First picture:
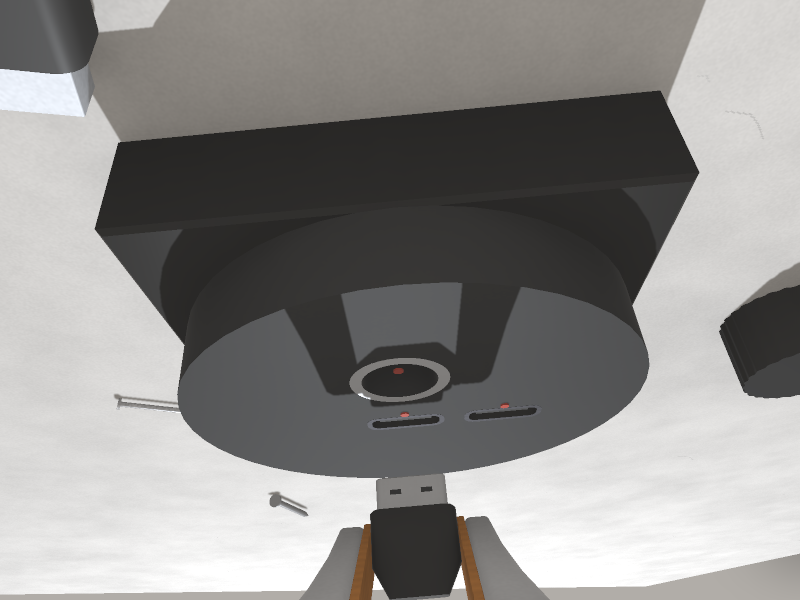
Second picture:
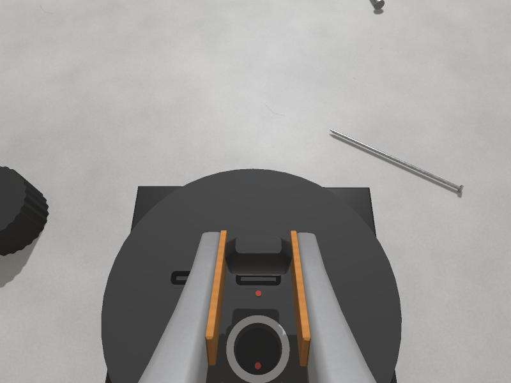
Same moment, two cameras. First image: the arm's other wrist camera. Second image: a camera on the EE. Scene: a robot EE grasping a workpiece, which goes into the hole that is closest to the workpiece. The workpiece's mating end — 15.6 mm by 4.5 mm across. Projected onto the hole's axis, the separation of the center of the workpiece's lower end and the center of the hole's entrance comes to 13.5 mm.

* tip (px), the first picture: (410, 478)
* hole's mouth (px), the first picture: (405, 422)
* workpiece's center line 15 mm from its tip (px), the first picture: (415, 548)
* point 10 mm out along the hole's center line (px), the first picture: (409, 463)
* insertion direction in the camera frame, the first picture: [-0.07, -0.84, 0.54]
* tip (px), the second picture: (258, 268)
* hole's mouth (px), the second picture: (258, 278)
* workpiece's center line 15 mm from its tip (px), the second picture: (258, 255)
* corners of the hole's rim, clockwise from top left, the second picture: (236, 271), (280, 271), (281, 285), (235, 285)
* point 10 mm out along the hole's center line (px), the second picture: (258, 271)
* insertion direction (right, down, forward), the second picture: [0.01, 0.45, 0.89]
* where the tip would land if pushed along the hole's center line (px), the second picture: (258, 278)
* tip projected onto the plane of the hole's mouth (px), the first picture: (405, 421)
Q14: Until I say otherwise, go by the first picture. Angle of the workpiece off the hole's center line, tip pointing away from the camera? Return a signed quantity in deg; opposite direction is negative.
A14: 0
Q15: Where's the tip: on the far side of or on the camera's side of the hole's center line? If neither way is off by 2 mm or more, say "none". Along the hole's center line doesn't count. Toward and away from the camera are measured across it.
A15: none
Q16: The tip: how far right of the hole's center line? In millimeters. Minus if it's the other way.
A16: 0
